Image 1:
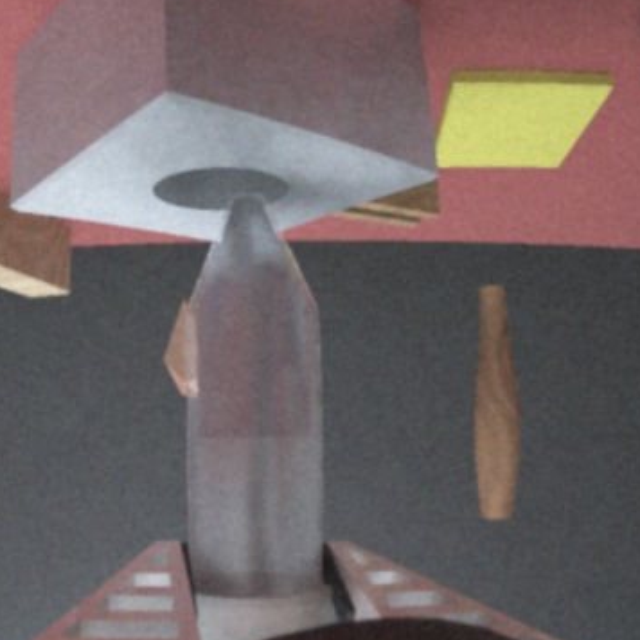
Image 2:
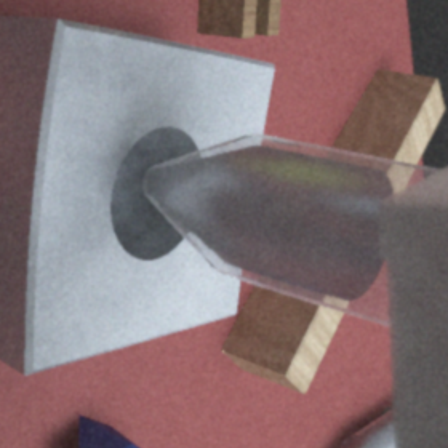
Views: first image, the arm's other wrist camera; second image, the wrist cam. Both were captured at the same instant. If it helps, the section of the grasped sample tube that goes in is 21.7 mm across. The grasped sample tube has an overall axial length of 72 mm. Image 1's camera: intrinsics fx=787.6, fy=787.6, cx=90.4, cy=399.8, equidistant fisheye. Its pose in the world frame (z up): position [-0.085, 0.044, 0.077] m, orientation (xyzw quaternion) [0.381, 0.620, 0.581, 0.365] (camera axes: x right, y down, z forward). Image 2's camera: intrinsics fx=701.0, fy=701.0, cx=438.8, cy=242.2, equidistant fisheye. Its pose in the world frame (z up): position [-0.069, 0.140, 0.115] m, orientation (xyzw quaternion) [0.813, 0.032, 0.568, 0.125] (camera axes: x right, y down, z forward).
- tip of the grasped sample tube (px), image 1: (246, 196)
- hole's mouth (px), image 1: (220, 190)
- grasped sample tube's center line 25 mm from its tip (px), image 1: (253, 344)
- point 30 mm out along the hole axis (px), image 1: (223, 365)
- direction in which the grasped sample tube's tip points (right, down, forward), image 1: [-0.01, -1.00, 0.06]
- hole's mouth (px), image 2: (160, 194)
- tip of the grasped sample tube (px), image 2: (153, 182)
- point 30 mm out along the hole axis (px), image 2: (304, 235)
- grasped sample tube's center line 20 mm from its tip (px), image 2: (247, 206)
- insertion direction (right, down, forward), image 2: [-0.92, -0.24, 0.32]
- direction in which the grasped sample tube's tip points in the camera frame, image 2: [-0.92, -0.22, 0.33]
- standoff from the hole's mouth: 1.7 mm
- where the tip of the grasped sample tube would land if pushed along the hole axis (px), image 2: (146, 180)
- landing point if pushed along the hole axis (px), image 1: (246, 187)
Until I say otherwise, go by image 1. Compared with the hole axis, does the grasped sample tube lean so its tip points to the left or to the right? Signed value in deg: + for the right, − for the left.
-1
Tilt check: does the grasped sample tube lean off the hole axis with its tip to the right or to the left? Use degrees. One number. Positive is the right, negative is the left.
-1
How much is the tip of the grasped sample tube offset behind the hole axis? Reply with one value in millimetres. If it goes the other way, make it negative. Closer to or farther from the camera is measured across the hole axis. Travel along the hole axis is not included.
-1.5
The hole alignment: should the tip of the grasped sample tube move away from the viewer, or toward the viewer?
away
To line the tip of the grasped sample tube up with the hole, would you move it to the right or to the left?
left
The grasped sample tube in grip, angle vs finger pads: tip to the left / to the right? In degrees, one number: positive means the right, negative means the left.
-2
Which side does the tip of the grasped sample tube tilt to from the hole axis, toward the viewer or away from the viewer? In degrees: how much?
0°
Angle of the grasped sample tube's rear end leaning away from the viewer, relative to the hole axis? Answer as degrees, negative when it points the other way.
0
